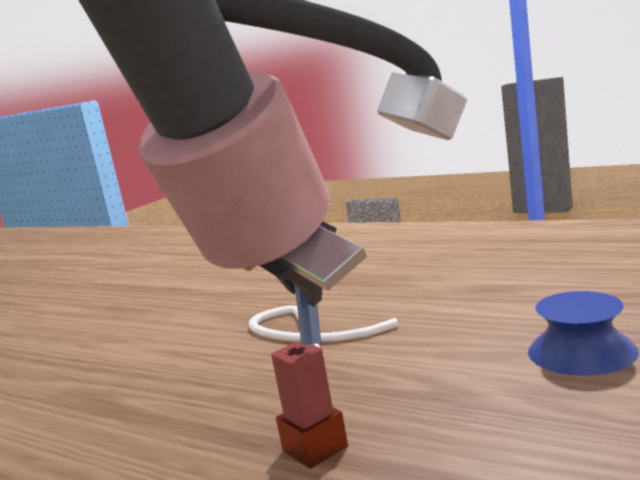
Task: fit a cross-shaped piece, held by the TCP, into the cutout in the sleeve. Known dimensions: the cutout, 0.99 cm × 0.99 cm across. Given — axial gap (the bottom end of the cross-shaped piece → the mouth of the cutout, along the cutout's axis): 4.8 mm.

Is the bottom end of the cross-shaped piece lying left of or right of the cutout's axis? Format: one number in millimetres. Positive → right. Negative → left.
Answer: 7.9
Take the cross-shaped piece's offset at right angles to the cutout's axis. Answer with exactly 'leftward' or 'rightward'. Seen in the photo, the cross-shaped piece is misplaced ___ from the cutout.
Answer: rightward
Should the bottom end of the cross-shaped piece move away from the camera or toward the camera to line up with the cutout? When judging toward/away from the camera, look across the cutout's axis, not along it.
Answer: away
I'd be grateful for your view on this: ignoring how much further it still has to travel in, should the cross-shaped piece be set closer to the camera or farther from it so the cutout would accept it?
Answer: farther
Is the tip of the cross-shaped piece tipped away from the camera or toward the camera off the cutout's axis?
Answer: toward
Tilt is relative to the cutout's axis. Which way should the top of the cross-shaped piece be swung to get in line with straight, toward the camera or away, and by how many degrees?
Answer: Toward the camera, 17.0°
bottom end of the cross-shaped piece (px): (311, 343)
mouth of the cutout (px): (296, 351)
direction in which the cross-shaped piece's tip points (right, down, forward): [0.11, 0.99, -0.04]
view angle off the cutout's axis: 66.1°
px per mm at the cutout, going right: 2.0
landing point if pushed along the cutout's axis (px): (313, 352)
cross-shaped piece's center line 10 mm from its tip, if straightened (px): (307, 324)
